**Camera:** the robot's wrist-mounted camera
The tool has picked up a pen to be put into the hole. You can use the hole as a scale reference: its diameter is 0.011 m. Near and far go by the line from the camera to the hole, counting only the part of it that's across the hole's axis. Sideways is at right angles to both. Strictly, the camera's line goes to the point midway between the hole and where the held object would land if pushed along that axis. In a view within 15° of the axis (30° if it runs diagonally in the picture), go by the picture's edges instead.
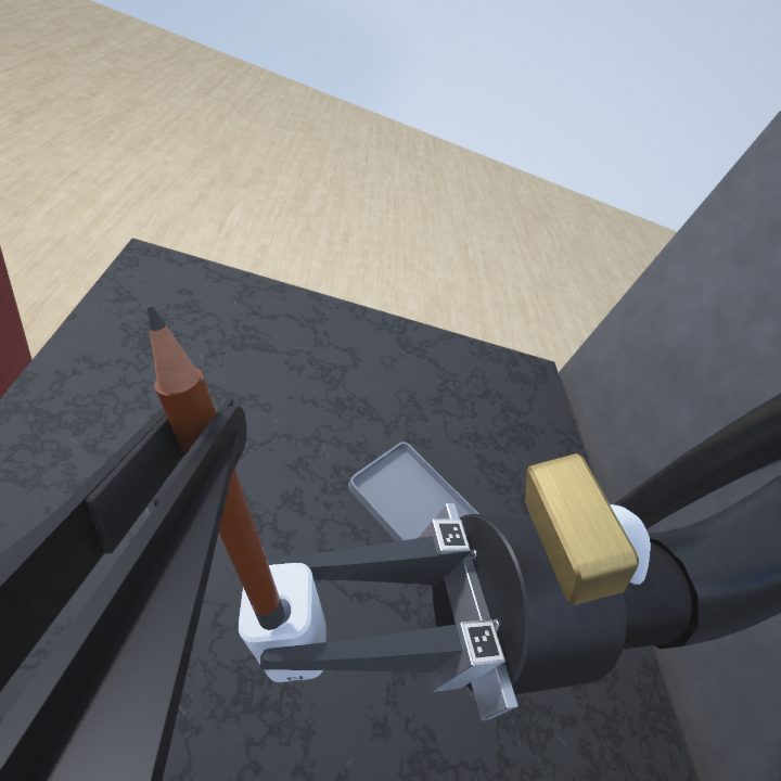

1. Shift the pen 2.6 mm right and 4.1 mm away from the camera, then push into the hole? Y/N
No. Swing the pen's tail end 2.2° left and 3.4° towards the camera, pivoting on its leading end. Then make that move, and slide it straight in.
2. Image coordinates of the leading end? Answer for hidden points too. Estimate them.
(272, 617)
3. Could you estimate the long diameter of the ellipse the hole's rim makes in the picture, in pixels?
31 px
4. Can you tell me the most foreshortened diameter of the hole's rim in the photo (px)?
26 px
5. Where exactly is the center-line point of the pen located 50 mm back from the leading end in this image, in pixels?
(244, 547)
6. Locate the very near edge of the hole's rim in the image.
(283, 623)
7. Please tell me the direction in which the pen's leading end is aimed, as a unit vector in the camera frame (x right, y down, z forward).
[0.00, 0.75, 0.66]
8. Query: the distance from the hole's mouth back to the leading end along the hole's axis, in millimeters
7.0 mm
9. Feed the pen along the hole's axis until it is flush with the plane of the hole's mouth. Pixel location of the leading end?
(275, 624)
